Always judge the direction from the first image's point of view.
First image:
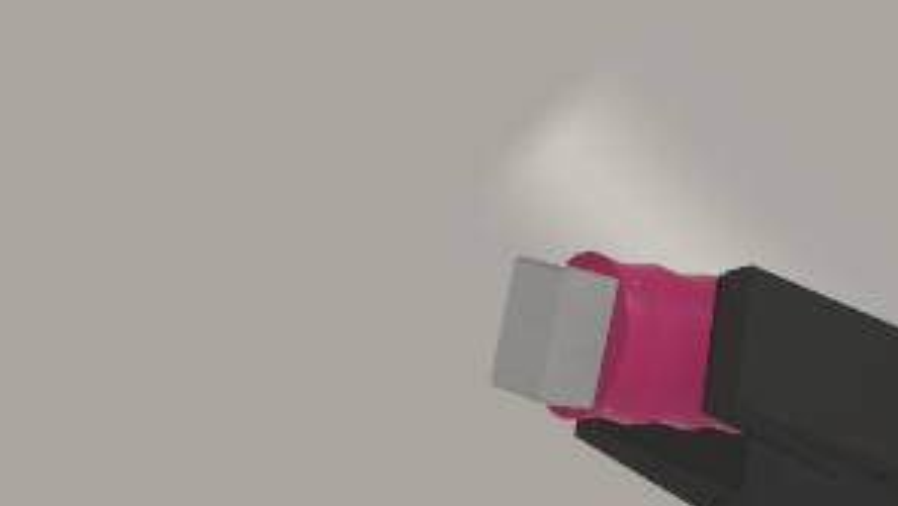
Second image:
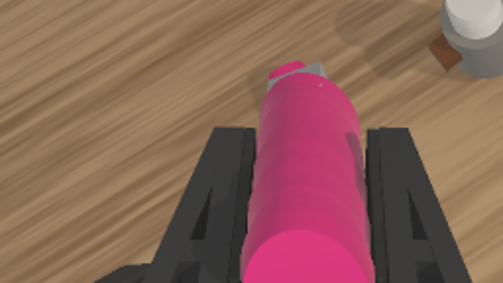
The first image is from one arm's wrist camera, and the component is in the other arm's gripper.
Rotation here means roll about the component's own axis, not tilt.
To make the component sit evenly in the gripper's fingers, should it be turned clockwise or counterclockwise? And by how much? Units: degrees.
22° counterclockwise
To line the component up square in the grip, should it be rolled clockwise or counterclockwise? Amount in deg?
22° counterclockwise
